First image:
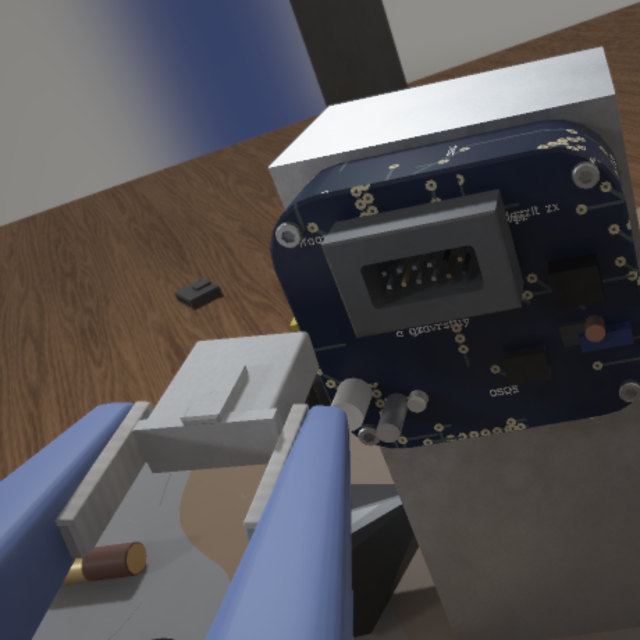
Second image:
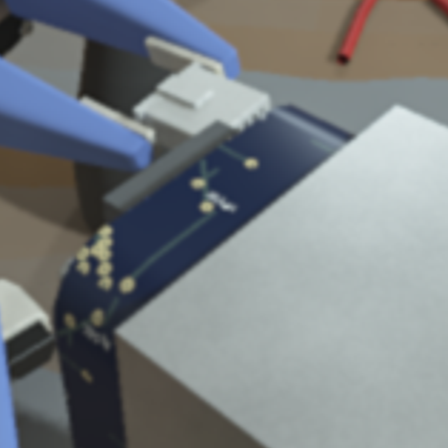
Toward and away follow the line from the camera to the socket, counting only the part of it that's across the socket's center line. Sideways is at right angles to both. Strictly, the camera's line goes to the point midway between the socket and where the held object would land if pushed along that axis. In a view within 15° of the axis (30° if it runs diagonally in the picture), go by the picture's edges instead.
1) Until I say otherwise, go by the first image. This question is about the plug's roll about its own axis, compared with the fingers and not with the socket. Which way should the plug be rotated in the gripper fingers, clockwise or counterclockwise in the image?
Clockwise
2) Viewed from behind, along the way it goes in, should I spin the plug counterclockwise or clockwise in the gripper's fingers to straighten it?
clockwise
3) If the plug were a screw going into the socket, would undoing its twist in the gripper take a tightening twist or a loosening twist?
It would take a tightening twist of 7 degrees.
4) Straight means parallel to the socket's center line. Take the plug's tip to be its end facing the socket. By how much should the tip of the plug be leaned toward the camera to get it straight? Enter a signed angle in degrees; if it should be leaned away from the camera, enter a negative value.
-3°
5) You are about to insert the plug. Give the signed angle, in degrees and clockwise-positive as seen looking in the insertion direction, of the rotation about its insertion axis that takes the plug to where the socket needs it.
-6°
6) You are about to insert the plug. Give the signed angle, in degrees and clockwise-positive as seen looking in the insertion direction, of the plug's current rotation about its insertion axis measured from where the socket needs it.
+6°
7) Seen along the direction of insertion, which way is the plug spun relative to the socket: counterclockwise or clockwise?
It's spun clockwise.
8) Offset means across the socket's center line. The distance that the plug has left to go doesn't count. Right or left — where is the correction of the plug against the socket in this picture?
Right
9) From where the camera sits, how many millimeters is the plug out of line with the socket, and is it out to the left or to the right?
17 mm, to the left
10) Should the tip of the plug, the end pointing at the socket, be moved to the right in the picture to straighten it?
Yes
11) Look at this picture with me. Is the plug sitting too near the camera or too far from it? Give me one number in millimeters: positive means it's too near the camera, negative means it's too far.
-22 mm
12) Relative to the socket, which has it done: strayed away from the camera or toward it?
away
